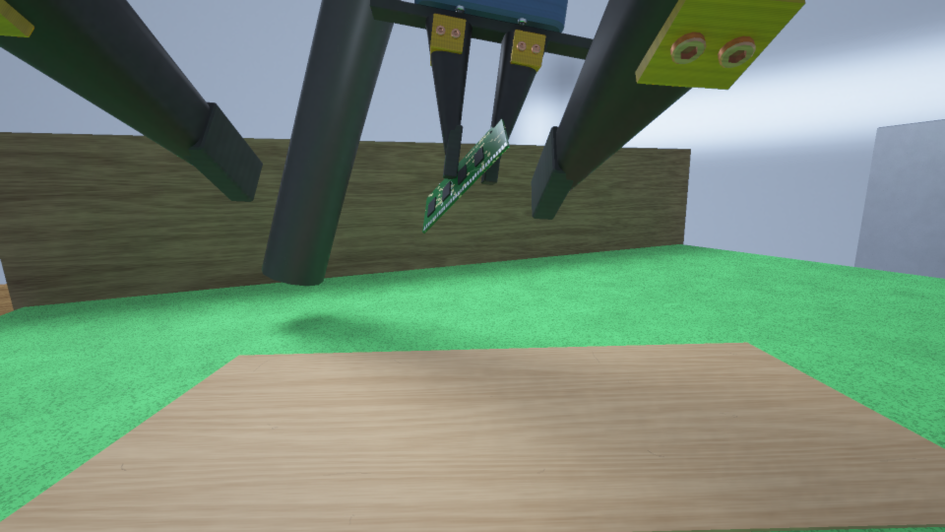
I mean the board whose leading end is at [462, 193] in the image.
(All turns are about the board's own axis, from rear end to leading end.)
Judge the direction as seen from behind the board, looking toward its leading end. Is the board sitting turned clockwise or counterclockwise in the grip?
counterclockwise
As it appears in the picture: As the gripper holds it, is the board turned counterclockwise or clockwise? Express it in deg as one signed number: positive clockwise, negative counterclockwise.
+32
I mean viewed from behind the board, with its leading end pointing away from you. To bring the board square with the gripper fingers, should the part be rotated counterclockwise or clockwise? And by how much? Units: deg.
32 degrees clockwise
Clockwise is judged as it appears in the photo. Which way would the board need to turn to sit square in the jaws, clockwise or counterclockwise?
counterclockwise
